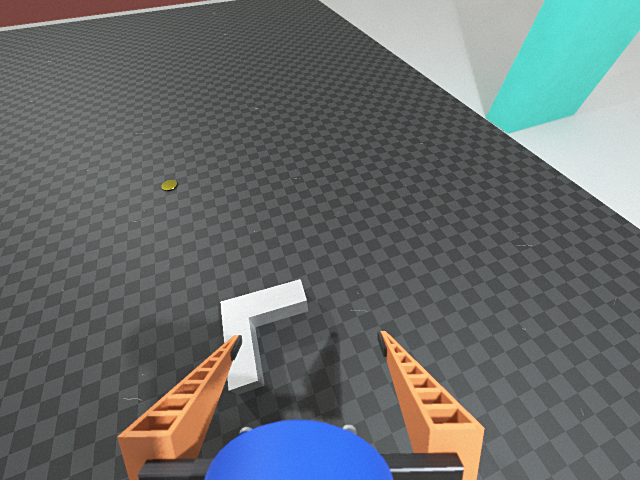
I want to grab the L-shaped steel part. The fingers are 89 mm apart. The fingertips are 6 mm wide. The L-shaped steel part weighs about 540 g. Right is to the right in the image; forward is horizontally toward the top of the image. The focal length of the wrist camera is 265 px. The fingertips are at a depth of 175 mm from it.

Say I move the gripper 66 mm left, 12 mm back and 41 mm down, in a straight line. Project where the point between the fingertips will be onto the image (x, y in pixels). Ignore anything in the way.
(226, 369)

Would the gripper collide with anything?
No
